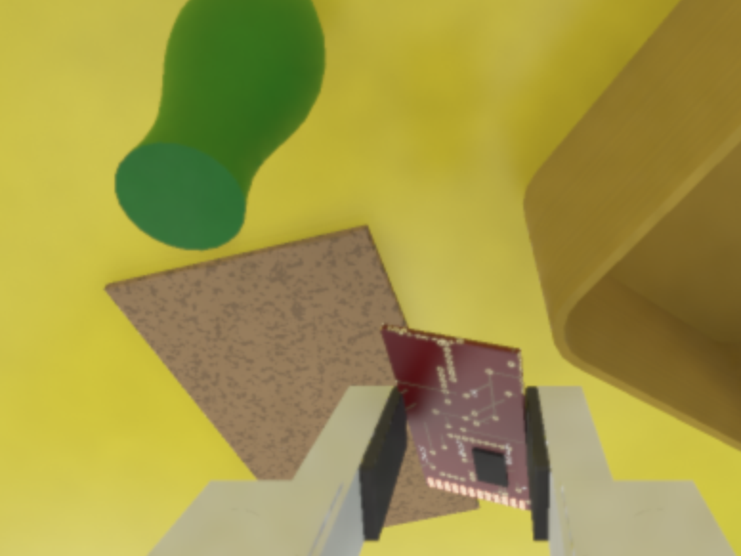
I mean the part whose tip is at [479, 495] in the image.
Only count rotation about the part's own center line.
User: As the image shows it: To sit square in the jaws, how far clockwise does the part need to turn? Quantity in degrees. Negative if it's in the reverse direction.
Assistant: -18
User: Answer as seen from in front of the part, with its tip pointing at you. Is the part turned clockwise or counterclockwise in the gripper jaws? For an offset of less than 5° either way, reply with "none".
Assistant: counterclockwise
